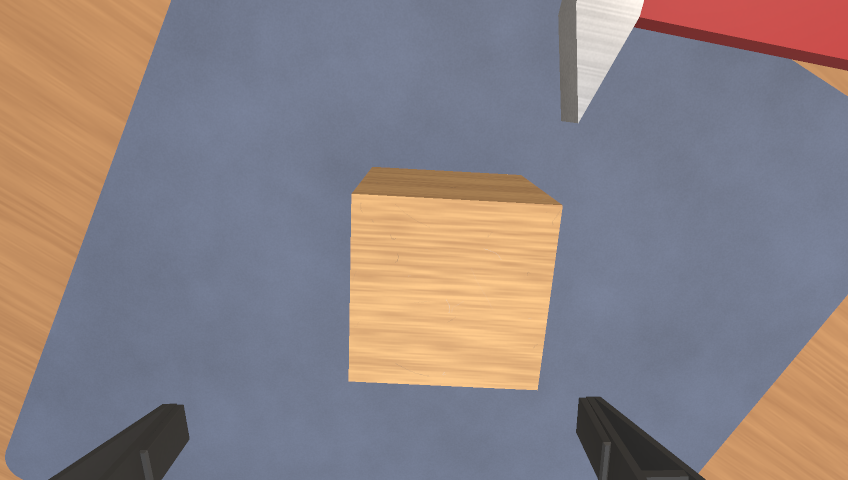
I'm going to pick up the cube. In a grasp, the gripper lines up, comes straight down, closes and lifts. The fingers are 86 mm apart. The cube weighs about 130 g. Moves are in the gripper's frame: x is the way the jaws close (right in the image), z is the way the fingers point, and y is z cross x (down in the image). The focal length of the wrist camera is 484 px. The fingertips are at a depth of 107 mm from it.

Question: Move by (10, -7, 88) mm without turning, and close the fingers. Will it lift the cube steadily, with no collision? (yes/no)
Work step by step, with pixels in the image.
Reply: Open fingertips: (314, 262) and (533, 258)
Their height above the table: 13 mm
Way in: clear.
The fingers overlap it by 47 mm from their tips.
Width at the pads: 60 mm
Once gripped, the pads press on it head-on.
Weight: about 130 g
Center of mass: (445, 265), 4 mm horizontally from the middle of where it's gripped
The pads can hold that.
Answer: yes
